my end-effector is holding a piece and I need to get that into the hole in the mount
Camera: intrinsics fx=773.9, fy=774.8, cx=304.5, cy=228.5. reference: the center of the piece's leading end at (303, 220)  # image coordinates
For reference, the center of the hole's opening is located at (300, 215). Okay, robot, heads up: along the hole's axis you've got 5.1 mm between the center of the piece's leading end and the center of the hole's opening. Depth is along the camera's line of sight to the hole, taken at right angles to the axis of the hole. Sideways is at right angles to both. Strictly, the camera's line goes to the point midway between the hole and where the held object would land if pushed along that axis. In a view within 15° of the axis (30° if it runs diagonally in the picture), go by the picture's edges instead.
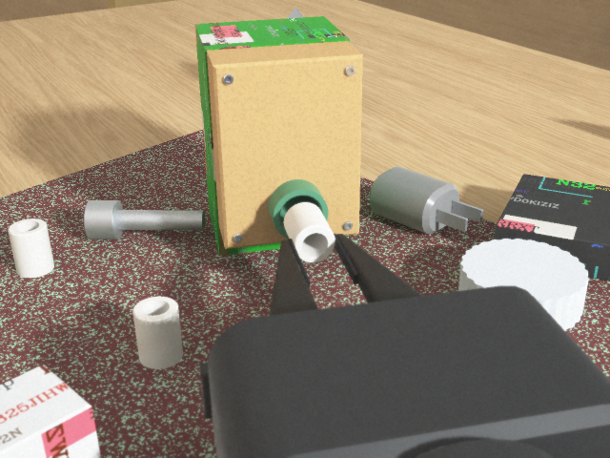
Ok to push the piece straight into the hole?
Yes. It's lined up and straight, so guide it straight in.
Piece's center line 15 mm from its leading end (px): (311, 237)
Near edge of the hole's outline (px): (292, 198)
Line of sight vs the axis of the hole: 28°
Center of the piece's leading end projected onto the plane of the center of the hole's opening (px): (300, 215)
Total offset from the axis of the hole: 0.0 cm
